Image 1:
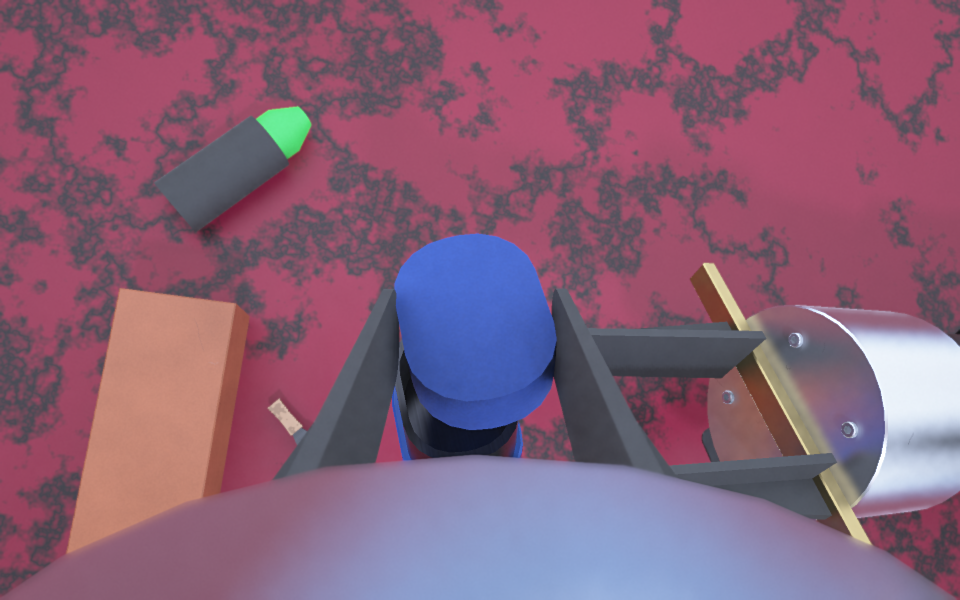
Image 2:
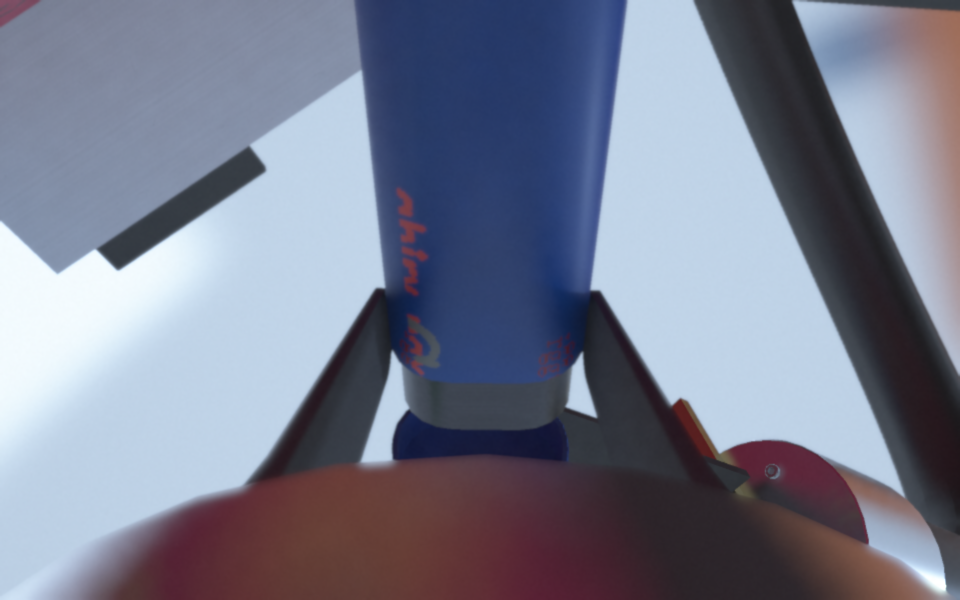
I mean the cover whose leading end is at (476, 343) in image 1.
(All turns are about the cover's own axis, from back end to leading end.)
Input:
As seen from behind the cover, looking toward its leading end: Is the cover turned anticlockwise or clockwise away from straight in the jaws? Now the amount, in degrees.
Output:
12.4° anticlockwise
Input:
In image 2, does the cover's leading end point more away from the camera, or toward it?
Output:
Toward
